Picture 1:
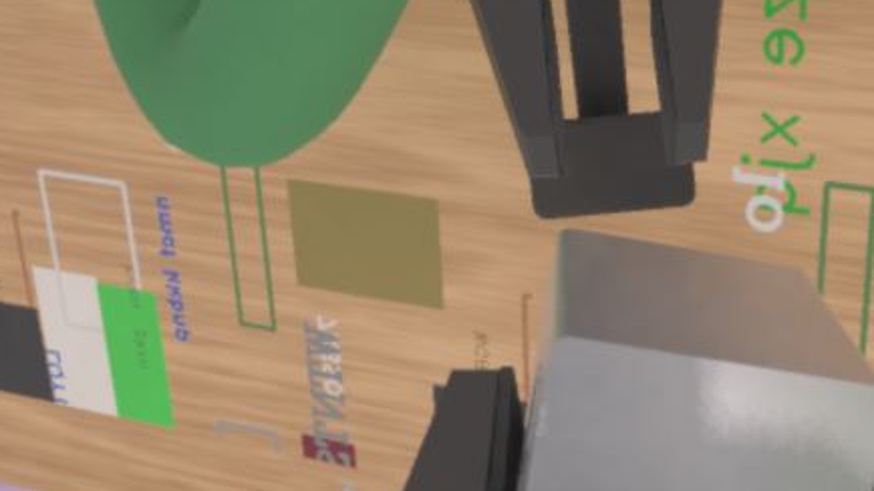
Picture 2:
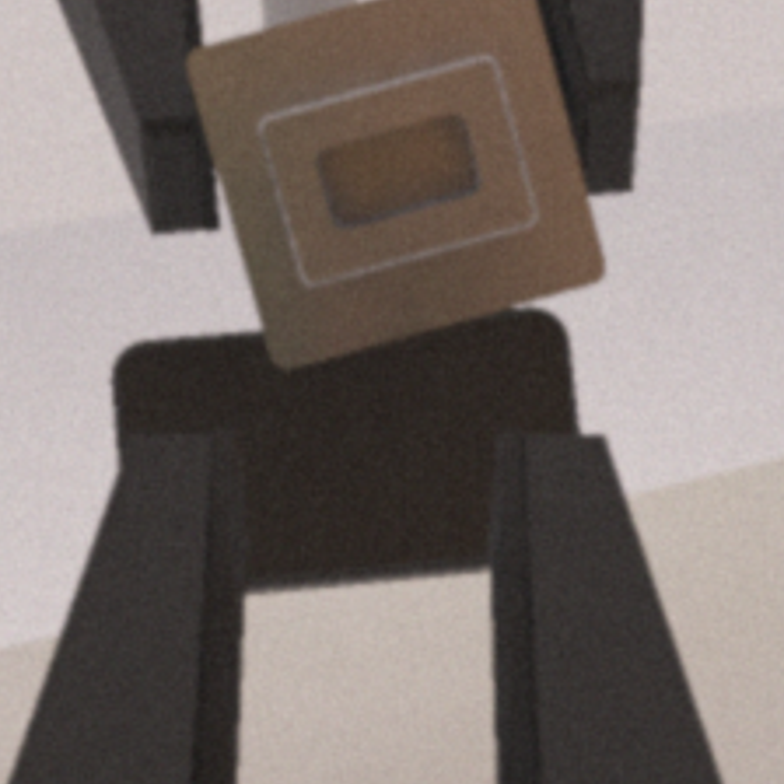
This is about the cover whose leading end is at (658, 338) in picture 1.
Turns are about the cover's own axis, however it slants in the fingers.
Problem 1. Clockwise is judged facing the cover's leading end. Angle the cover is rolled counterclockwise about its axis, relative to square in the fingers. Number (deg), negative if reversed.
11

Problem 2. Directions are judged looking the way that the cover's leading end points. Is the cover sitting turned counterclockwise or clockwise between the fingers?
Clockwise

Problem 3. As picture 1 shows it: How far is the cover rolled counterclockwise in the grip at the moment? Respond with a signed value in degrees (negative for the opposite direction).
-11

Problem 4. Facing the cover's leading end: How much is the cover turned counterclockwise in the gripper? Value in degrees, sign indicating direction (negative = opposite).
11
